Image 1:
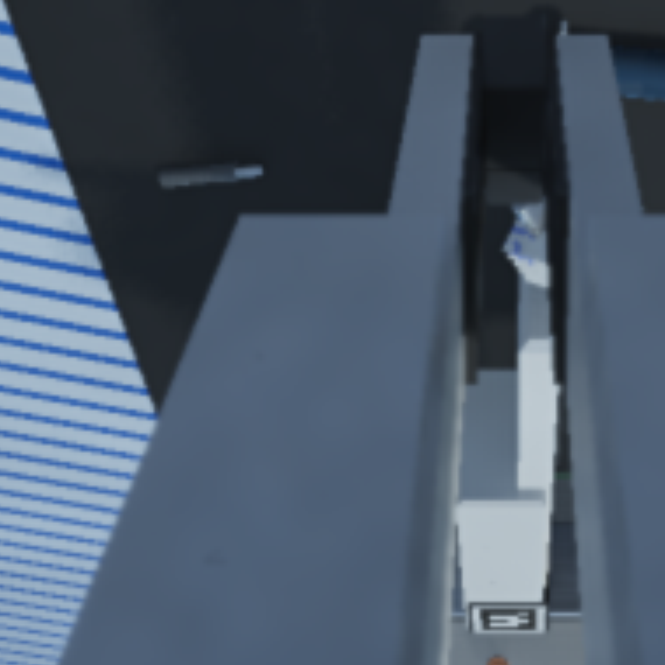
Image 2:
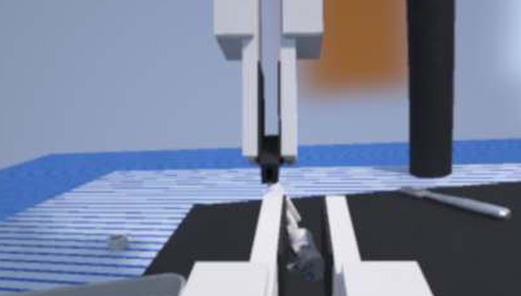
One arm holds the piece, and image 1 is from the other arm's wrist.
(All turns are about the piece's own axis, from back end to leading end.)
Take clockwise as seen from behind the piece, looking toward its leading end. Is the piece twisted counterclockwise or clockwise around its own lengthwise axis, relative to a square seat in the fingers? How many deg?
Counterclockwise, 25 degrees
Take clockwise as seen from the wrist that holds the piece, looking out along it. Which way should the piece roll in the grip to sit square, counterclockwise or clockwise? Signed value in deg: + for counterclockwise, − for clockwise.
-25
